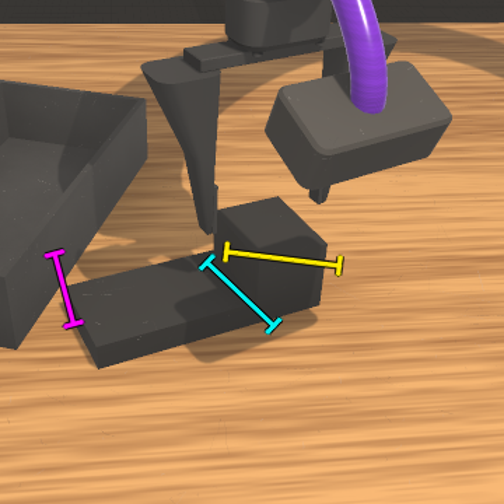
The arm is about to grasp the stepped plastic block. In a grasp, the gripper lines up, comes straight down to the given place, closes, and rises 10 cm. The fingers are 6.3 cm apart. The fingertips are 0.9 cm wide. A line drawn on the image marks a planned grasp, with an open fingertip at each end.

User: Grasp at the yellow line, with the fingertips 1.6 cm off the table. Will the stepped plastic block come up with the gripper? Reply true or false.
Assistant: false
